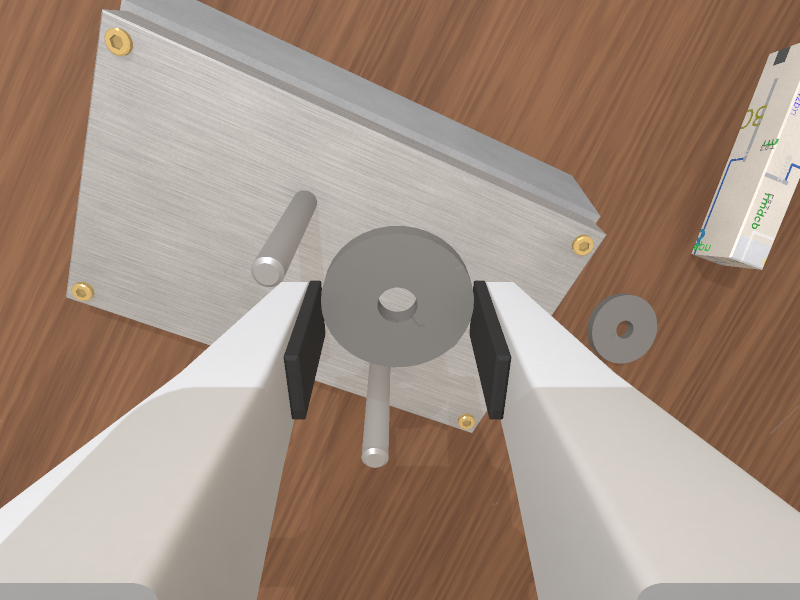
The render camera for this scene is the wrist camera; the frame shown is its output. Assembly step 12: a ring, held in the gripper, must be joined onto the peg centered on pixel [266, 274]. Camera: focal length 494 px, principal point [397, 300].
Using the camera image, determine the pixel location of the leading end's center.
[397, 294]
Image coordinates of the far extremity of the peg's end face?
[264, 284]
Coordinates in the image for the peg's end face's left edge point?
[254, 271]
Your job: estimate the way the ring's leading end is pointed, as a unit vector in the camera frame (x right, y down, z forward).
[0.00, -0.48, 0.88]
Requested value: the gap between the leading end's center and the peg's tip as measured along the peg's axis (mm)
6.6
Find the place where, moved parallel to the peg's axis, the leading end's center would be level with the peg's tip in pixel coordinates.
[397, 280]
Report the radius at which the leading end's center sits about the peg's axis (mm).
27.3
